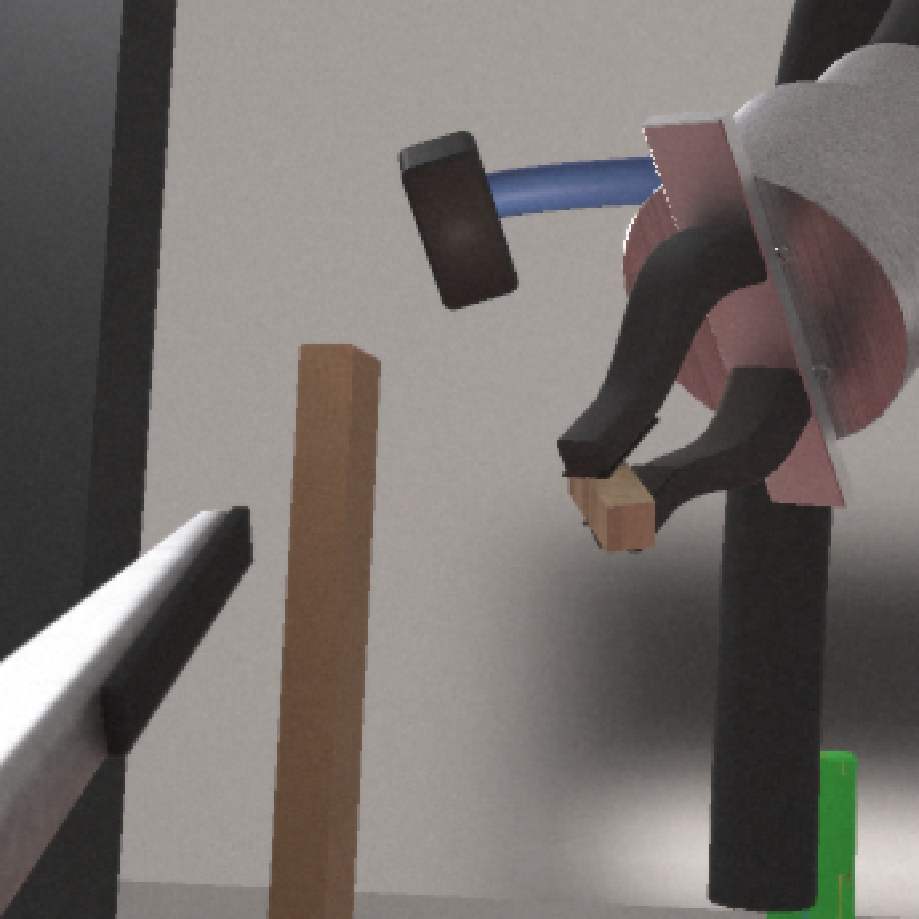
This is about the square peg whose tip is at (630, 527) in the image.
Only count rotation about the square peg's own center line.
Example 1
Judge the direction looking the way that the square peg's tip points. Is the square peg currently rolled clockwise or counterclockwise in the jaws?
Counterclockwise

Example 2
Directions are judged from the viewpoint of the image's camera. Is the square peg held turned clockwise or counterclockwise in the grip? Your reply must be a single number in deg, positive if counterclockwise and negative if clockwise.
-20

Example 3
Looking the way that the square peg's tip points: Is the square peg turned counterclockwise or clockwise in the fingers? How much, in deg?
20° counterclockwise

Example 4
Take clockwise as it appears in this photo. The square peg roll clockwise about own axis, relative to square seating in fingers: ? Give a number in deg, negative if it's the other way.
20
